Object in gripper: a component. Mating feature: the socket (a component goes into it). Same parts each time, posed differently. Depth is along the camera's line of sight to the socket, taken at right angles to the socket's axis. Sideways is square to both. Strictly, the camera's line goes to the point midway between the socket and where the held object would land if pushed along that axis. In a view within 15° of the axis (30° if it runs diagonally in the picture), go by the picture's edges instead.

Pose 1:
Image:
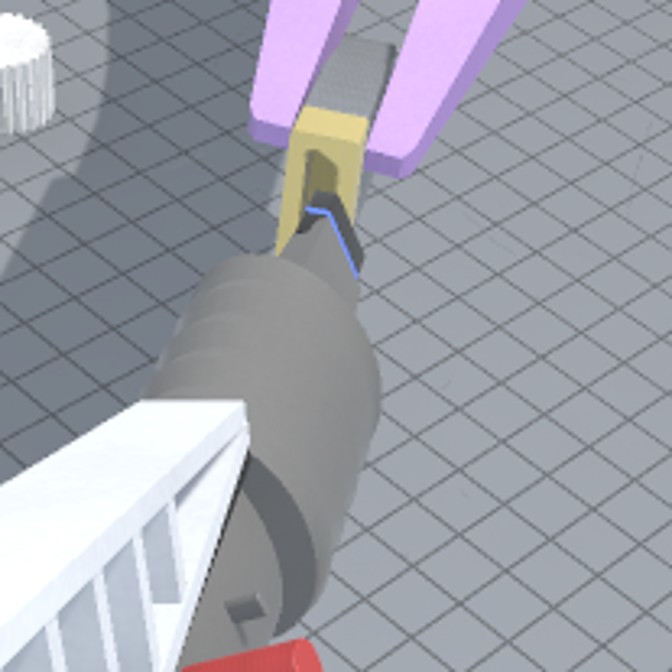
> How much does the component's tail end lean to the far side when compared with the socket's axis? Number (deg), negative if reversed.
4
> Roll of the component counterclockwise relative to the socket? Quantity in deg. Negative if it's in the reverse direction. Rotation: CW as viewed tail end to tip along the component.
30
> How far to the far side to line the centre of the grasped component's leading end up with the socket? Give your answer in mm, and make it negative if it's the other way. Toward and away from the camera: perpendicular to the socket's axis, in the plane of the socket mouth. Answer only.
2.8
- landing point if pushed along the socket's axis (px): (355, 192)

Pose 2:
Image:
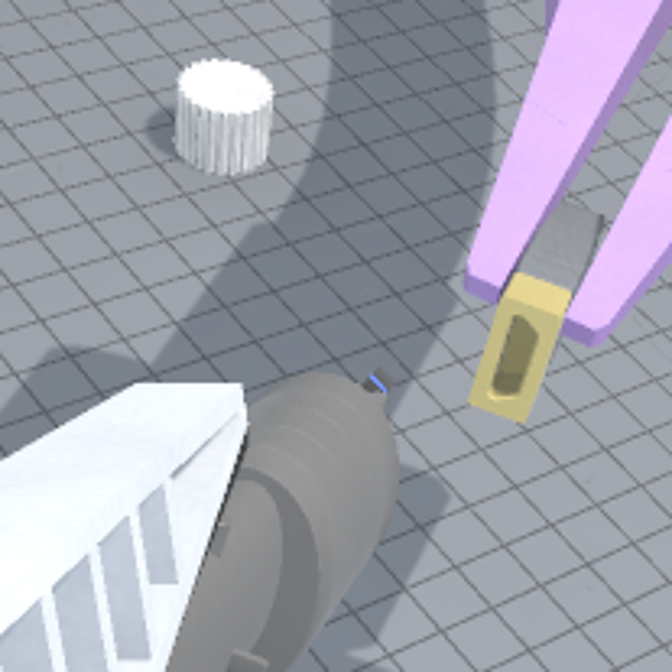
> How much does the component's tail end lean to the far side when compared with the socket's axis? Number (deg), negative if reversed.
-10
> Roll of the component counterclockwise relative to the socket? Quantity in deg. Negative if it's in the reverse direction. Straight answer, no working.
-1
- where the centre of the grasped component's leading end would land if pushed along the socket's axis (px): (423, 329)

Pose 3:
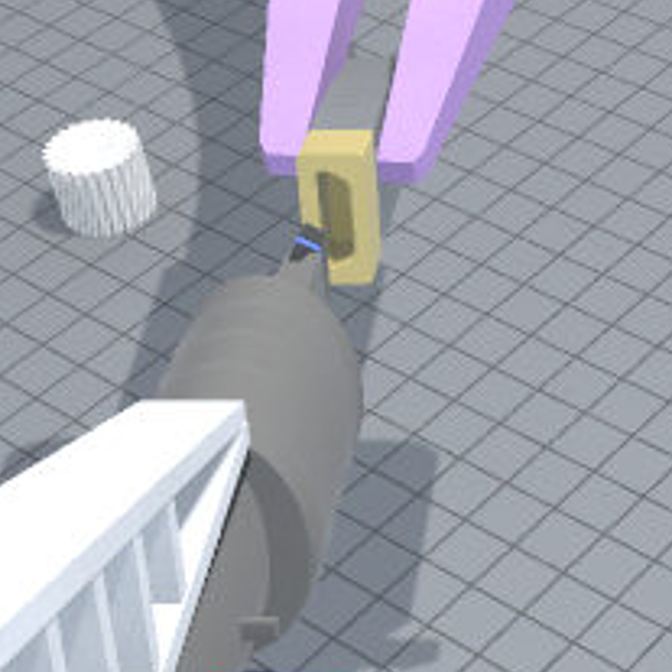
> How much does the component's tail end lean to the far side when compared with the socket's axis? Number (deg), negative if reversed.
0
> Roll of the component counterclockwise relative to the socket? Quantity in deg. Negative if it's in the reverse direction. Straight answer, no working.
0
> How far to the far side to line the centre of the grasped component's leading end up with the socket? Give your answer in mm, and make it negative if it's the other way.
0.0
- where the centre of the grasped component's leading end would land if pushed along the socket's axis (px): (335, 220)

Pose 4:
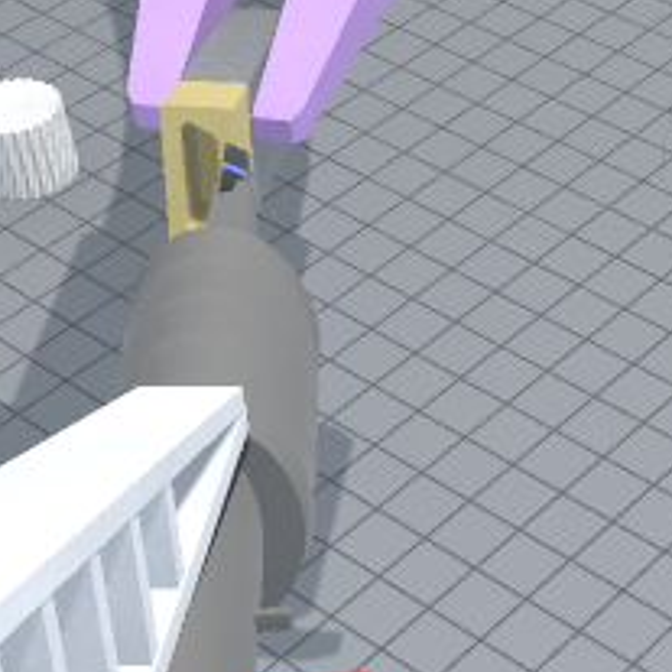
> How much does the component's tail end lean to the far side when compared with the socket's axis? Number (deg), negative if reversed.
3
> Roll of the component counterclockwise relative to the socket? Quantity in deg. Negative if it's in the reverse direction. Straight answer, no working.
3
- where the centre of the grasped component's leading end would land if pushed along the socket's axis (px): (244, 179)

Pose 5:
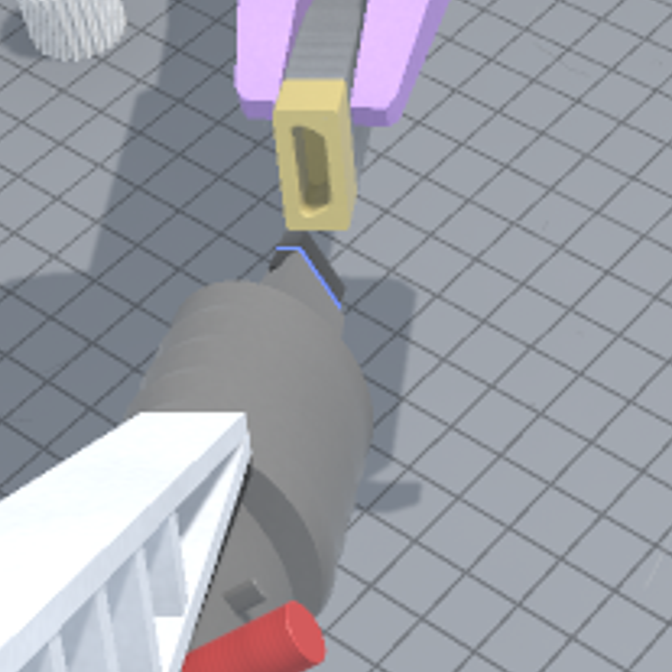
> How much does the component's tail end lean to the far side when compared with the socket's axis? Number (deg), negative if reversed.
-7
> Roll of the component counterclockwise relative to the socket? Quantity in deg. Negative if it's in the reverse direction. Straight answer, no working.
29
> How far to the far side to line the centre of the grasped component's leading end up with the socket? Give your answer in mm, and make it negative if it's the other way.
1.9
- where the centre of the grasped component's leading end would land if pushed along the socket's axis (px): (342, 165)

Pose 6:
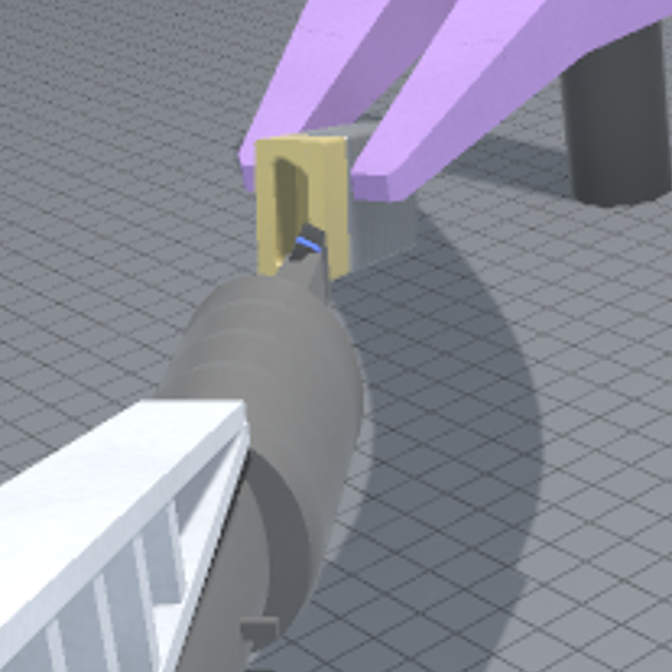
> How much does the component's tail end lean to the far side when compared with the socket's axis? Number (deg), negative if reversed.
-3
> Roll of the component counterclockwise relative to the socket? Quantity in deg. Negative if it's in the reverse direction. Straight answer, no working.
0
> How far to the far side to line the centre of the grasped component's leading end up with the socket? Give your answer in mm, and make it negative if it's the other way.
1.6
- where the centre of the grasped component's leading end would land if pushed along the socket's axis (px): (322, 262)

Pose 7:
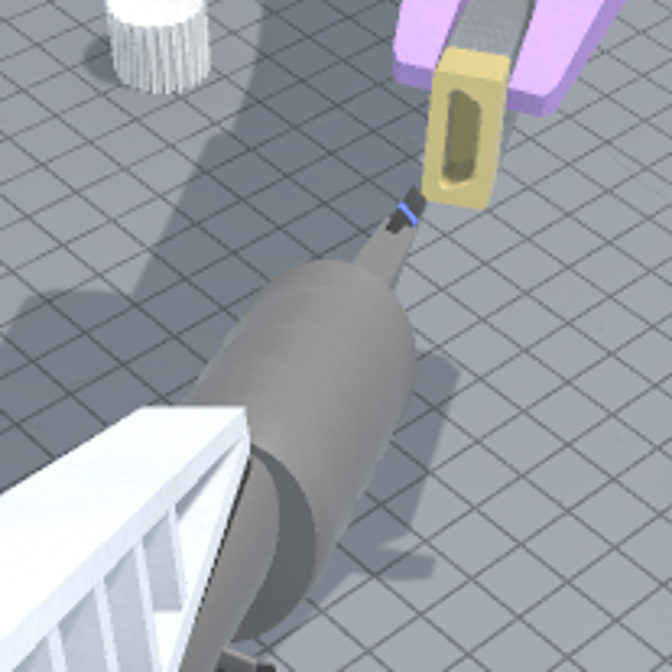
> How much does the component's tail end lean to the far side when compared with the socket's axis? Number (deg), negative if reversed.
4
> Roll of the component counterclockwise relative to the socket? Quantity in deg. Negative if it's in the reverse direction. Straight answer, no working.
-14
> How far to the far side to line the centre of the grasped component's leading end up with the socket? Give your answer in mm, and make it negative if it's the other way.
-4.7
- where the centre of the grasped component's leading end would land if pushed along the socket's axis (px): (431, 171)

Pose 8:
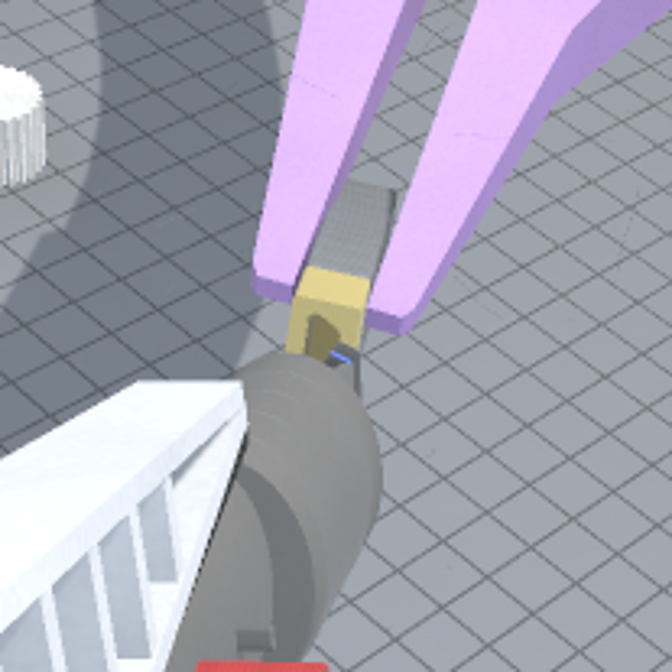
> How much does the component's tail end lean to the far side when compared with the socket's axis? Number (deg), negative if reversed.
-9
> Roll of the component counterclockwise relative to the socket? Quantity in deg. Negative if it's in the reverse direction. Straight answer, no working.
14
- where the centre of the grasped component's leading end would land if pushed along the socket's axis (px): (356, 368)
